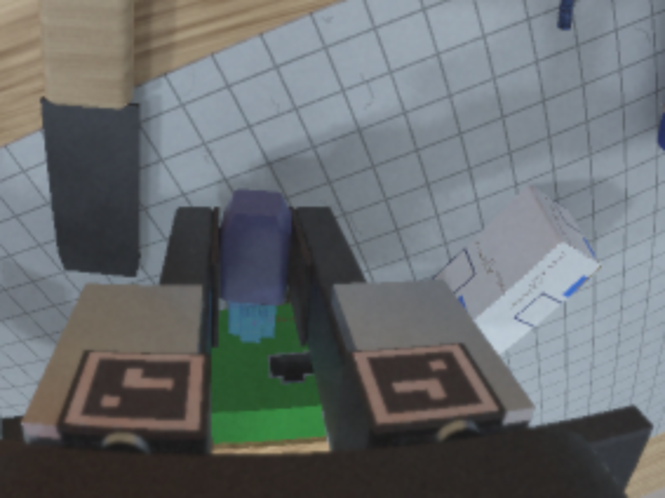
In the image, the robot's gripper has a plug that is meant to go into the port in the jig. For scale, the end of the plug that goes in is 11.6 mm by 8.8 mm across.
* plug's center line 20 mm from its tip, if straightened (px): [243, 275]
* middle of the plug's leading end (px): [252, 327]
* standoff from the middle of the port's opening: 18.2 mm
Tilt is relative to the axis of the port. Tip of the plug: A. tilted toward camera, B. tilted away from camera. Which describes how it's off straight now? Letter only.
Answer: A
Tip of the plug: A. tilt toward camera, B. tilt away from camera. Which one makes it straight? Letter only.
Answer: B
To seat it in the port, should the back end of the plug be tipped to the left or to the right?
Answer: left
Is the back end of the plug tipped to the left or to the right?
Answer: right
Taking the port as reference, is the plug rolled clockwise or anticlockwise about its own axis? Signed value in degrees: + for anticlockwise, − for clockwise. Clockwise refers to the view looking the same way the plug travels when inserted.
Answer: -6
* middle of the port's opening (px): [292, 364]
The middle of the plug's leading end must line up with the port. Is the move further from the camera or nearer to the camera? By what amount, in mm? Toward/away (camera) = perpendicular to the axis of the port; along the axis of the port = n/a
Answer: 1.0 mm nearer
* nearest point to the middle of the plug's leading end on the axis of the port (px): [288, 325]
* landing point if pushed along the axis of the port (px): [258, 366]
